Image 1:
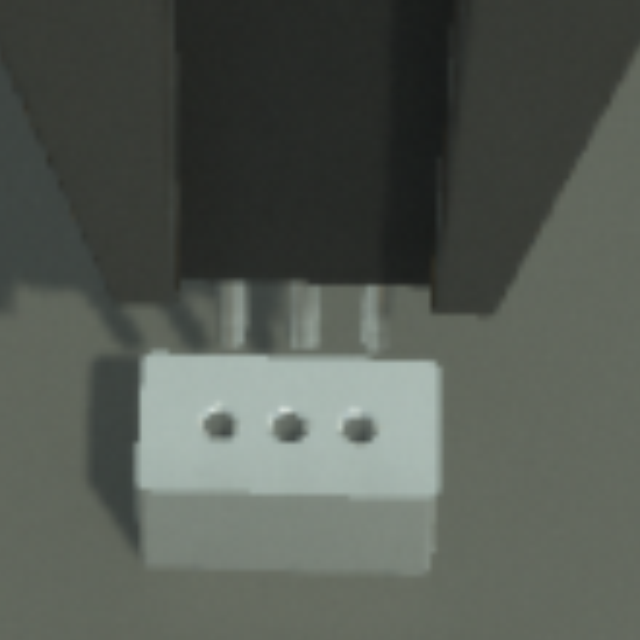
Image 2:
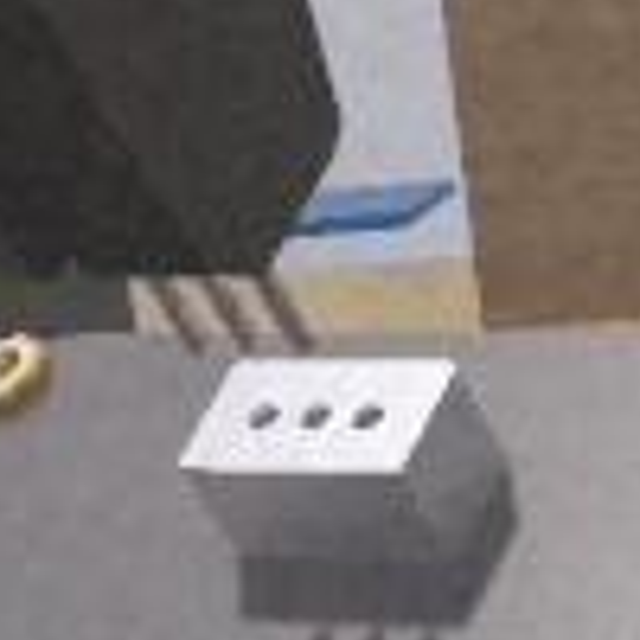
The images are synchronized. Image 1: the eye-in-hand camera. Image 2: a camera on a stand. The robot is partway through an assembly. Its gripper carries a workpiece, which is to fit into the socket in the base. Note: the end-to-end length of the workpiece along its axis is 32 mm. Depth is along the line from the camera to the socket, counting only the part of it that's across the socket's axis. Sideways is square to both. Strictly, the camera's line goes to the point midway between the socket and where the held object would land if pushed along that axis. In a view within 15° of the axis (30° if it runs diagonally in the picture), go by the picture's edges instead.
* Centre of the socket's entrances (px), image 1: (289, 425)
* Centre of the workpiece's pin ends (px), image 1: (303, 338)
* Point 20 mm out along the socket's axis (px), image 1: (296, 171)
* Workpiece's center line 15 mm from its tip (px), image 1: (309, 139)
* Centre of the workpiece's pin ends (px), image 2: (251, 346)
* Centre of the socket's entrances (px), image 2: (315, 415)
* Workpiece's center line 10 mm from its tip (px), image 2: (169, 213)
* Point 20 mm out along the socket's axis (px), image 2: (152, 150)
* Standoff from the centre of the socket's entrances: 6.3 mm
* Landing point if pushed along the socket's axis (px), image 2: (301, 426)
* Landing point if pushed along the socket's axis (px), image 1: (300, 412)
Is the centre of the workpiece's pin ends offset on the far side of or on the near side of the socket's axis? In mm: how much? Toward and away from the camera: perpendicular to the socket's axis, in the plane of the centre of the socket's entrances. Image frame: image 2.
Near side, 0.1 mm
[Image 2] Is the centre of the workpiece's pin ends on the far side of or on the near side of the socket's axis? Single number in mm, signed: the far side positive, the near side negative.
-0.1
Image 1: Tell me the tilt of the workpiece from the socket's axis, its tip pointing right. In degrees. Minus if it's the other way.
0
